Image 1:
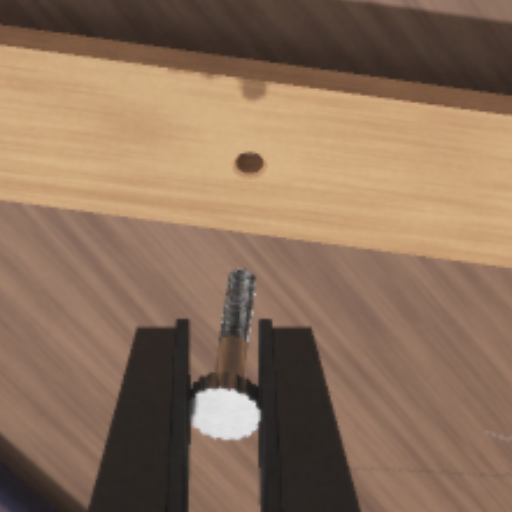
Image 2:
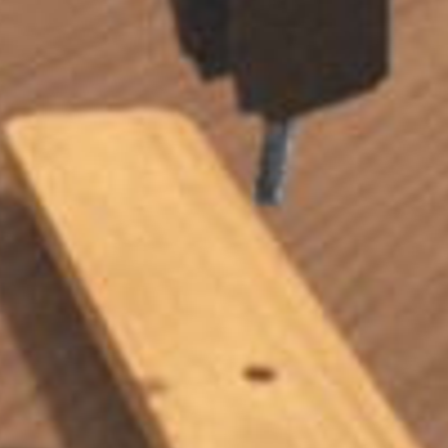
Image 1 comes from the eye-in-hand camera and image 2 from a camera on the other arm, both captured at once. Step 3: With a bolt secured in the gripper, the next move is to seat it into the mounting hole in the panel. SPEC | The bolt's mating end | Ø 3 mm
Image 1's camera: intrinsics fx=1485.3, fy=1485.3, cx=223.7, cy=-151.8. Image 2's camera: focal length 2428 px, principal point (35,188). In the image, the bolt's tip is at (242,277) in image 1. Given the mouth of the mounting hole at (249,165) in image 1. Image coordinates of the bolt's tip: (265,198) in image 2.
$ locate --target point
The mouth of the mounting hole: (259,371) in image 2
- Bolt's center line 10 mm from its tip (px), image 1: (232,351)
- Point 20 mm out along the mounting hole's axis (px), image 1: (247,292)
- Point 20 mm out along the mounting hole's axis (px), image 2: (279,191)
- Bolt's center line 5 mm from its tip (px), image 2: (273,153)
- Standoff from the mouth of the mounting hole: 19.7 mm
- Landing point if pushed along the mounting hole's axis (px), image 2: (245,377)
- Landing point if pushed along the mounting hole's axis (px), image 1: (244,153)

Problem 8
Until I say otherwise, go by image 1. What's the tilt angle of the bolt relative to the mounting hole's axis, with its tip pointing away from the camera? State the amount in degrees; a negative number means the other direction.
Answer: 0

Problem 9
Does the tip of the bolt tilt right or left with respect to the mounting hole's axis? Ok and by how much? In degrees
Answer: Right, 5 degrees

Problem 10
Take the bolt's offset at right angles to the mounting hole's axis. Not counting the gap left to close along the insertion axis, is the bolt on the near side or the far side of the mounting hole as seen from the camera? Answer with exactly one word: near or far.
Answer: near

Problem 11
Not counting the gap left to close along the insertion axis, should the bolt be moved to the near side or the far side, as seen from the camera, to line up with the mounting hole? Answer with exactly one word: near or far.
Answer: far
